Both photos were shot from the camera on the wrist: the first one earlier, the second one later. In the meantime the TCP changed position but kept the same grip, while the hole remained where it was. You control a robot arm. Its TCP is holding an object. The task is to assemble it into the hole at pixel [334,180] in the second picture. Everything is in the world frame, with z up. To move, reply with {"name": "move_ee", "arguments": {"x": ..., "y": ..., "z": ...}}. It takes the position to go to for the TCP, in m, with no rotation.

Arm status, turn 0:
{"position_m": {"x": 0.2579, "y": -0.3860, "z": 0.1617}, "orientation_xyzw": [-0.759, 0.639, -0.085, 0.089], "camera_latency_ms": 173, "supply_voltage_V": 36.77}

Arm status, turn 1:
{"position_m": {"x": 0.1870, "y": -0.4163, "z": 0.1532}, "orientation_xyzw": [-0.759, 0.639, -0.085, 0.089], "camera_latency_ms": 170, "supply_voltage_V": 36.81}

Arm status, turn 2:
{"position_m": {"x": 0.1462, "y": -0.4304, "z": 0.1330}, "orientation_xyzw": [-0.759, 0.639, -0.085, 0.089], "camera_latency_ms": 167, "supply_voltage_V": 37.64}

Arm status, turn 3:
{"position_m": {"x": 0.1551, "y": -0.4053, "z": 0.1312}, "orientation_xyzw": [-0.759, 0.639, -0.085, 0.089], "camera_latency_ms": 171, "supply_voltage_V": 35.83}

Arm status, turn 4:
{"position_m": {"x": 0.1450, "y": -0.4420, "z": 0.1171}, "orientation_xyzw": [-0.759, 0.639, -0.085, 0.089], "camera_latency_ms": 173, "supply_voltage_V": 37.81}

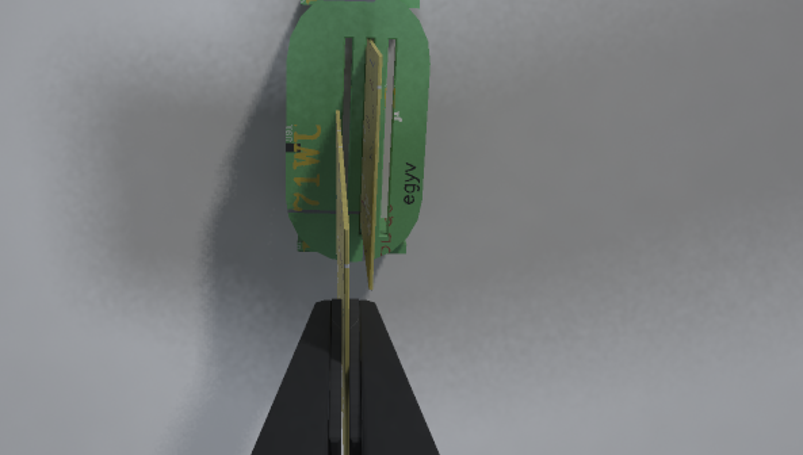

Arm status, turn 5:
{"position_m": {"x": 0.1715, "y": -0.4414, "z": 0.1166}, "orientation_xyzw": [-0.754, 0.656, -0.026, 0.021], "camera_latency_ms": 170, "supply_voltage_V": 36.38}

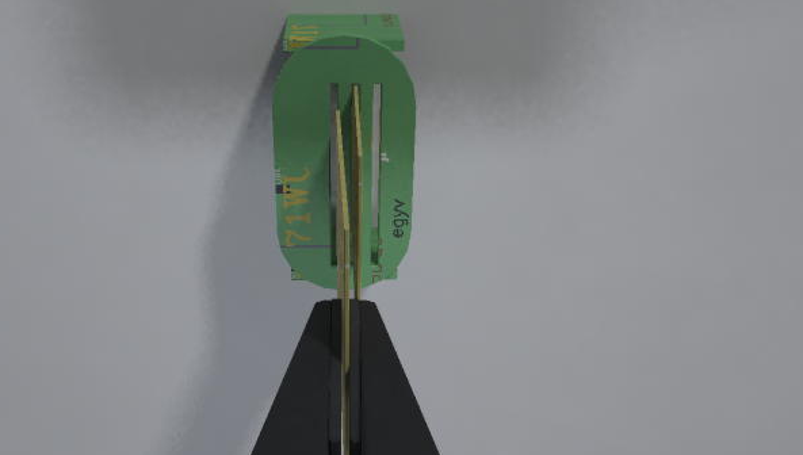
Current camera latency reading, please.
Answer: 170 ms
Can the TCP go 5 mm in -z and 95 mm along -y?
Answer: {"name": "move_ee", "arguments": {"x": 0.1715, "y": -0.5364, "z": 0.1116}}
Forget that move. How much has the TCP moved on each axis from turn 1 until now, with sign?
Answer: {"x": -0.0155, "y": -0.0251, "z": -0.0366}
